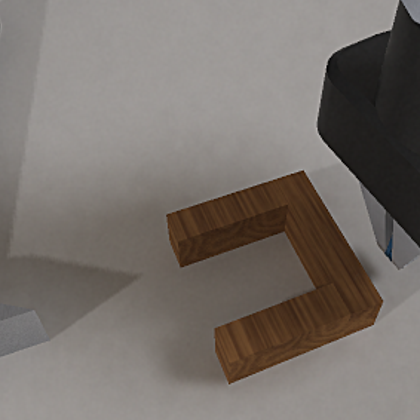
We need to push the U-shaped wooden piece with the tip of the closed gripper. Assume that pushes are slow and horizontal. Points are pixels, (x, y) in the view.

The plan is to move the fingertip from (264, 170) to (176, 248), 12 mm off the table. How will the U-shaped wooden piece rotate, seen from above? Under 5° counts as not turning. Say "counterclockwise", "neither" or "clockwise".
counterclockwise
